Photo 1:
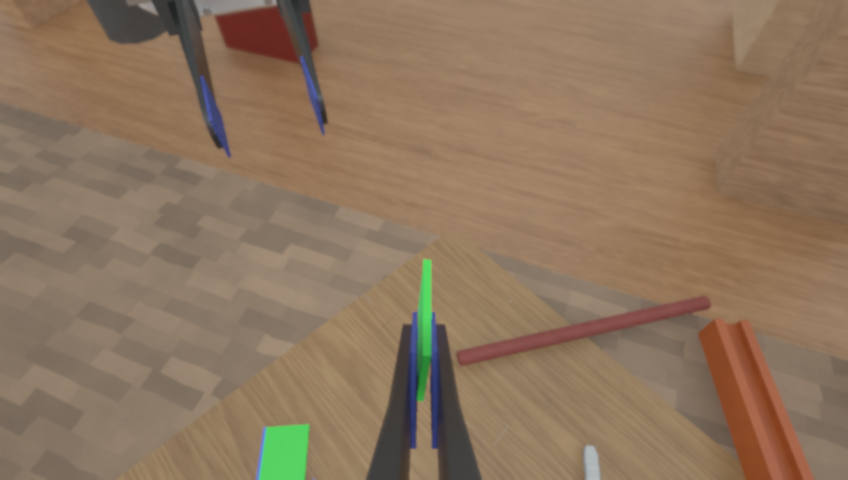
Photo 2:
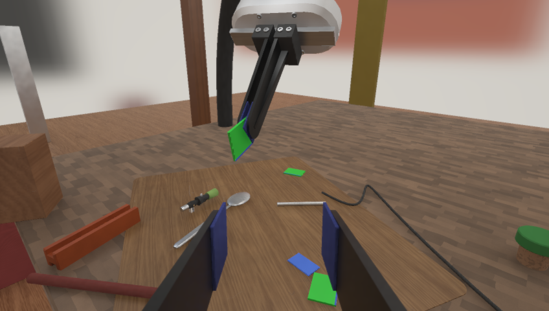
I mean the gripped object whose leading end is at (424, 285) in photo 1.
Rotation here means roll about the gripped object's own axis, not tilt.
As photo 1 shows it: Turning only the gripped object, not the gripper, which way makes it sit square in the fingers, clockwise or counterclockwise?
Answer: counterclockwise
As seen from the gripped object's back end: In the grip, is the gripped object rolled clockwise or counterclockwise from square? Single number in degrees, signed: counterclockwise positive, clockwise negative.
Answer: -4.5
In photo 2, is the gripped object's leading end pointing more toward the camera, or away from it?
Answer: toward
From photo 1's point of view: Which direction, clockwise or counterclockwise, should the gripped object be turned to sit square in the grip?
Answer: counterclockwise
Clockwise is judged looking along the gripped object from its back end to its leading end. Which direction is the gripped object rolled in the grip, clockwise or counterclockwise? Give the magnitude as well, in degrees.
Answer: clockwise, 4.5°
